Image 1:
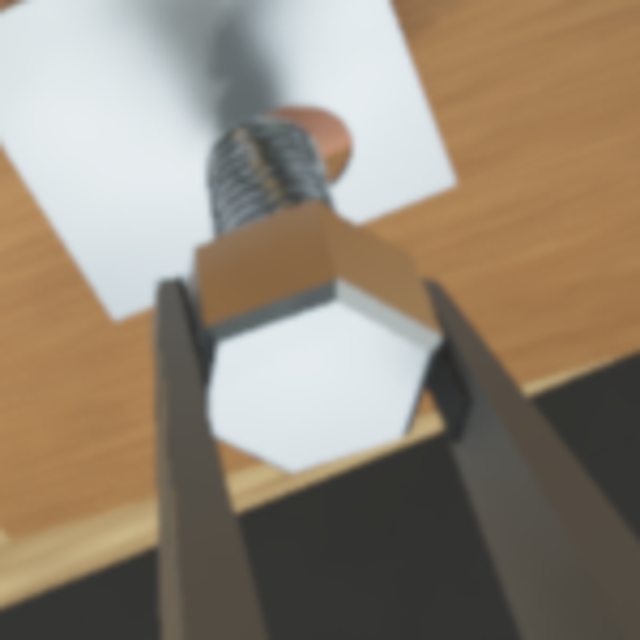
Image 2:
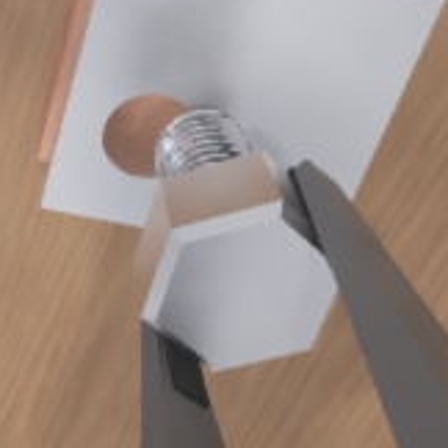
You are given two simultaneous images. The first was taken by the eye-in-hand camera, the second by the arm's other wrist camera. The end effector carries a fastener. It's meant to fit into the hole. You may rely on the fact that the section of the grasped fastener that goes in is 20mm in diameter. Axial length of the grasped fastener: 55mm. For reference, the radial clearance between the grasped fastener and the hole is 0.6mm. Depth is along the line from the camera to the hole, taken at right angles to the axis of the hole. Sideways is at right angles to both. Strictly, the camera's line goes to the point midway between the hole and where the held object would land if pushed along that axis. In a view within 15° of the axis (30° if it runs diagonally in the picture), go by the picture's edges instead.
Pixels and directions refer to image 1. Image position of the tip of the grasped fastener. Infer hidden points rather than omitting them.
x=260, y=164
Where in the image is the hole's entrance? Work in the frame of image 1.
x=294, y=155
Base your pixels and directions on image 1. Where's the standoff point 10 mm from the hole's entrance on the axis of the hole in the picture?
x=305, y=188
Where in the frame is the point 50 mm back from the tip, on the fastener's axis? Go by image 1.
x=307, y=367
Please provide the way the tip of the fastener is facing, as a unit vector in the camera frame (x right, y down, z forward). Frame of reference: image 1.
[0.04, -0.63, 0.77]
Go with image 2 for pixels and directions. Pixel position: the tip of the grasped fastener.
x=201, y=149
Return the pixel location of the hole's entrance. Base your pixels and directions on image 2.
x=149, y=137
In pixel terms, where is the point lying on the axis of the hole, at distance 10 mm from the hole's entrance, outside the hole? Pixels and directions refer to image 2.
x=153, y=158
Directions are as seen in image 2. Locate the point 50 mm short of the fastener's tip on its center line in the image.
x=243, y=281
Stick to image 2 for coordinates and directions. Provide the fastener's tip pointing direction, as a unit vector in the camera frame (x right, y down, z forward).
[0.03, -0.52, 0.85]
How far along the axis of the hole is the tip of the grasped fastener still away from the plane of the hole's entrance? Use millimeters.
11 mm
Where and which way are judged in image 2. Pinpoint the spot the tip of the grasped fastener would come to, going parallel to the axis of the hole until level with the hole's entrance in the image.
x=195, y=126
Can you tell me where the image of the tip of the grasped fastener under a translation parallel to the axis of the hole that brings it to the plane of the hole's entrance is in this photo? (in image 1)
x=250, y=129
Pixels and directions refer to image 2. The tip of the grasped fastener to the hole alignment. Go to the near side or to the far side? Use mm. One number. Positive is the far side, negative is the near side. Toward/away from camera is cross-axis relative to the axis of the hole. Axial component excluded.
0
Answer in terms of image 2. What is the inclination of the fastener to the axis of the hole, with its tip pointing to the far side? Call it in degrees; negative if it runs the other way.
1
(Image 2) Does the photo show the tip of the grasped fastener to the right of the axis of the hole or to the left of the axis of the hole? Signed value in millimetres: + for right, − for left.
10
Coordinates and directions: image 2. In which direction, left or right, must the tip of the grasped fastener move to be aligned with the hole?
left
